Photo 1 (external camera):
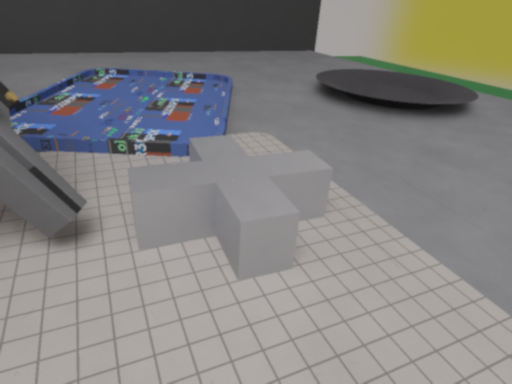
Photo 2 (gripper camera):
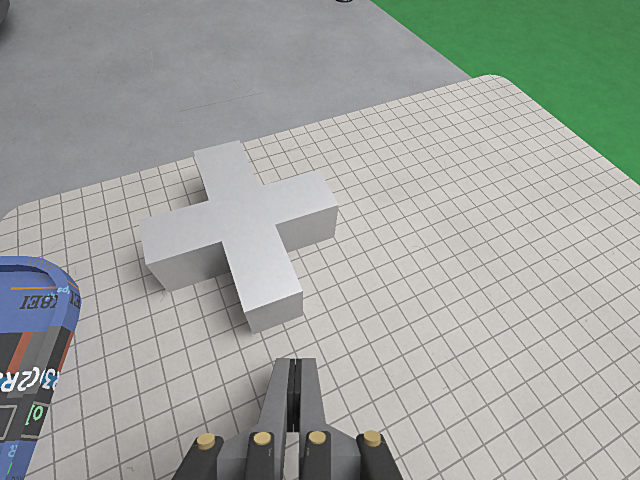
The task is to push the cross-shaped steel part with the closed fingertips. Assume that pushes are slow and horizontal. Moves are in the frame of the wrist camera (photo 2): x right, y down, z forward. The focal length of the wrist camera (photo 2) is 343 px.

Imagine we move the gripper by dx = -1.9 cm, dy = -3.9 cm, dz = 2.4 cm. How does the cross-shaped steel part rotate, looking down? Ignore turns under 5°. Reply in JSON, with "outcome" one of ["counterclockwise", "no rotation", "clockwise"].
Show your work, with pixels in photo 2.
The push goes from (295, 375) to (262, 279).
In photo 2, it goes mostly up.
The center of mass is at (245, 229).
The push's line passes through the center of mass.
Pushing up, through the center of mass, slides it with almost no turn.
Answer: {"outcome": "no rotation"}

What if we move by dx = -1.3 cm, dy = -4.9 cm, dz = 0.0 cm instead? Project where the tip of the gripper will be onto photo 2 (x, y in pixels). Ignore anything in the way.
(266, 263)
